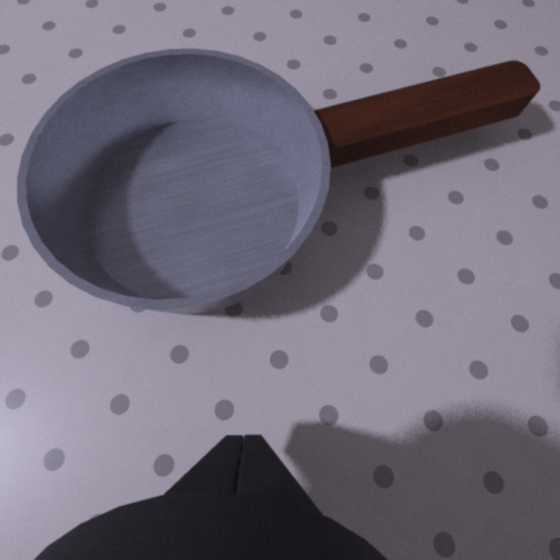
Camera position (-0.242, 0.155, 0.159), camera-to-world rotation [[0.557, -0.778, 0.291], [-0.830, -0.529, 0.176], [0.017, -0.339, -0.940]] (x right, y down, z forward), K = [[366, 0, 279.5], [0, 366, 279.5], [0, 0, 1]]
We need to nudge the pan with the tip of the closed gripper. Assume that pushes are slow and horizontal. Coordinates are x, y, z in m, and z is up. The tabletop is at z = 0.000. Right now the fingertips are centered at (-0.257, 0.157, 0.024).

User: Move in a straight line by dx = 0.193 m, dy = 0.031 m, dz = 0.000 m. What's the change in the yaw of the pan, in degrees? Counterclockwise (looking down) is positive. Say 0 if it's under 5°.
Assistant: 21
